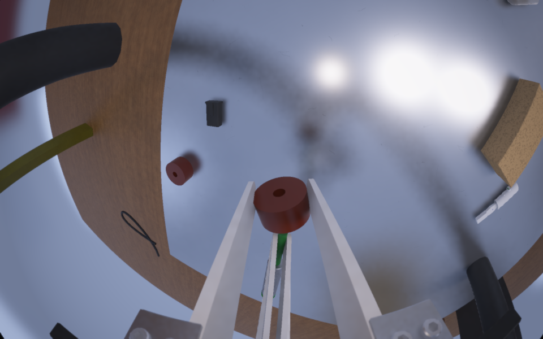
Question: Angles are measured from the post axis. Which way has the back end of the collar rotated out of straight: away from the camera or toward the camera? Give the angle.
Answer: Toward the camera, 9°
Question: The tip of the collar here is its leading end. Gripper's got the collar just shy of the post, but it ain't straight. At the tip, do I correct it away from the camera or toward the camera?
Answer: Toward
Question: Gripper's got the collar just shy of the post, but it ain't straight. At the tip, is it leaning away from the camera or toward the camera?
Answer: Away
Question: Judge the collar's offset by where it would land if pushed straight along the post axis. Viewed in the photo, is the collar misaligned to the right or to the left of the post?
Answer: Left
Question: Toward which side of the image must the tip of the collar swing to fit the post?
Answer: Left
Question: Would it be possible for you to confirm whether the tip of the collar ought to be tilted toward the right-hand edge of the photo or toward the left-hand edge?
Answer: It ought to be tilted toward the left-hand edge.
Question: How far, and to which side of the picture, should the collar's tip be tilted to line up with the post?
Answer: 19° to the left
